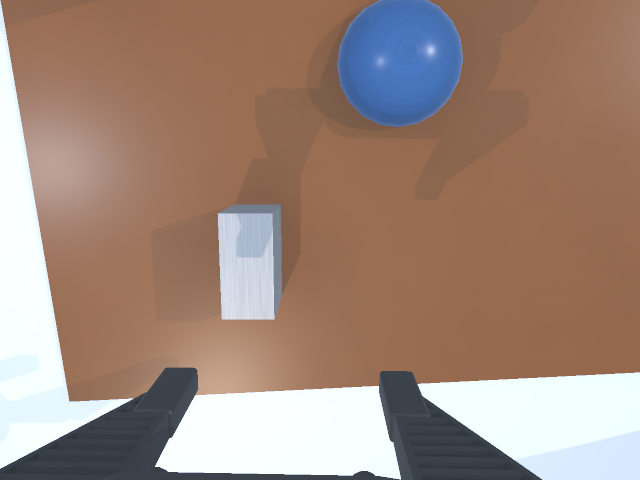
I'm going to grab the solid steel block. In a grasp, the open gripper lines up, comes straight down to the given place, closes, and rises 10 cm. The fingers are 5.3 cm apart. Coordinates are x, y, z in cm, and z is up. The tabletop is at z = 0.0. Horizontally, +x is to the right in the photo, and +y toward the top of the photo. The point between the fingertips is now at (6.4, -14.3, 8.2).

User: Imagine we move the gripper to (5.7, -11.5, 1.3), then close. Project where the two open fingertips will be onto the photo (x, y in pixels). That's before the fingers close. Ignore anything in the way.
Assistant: (223, 241) and (347, 243)

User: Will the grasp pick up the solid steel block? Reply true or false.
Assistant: true

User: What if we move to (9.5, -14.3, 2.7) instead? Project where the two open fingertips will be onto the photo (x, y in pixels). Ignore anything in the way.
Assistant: (311, 316) and (441, 318)

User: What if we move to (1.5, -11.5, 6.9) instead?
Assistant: (49, 273) and (219, 275)

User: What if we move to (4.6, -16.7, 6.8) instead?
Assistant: (159, 424) and (319, 427)

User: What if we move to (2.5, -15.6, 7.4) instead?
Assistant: (84, 404) and (252, 406)

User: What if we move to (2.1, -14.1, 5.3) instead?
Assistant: (99, 332) and (248, 334)

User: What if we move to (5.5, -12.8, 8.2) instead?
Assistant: (166, 327) and (350, 330)
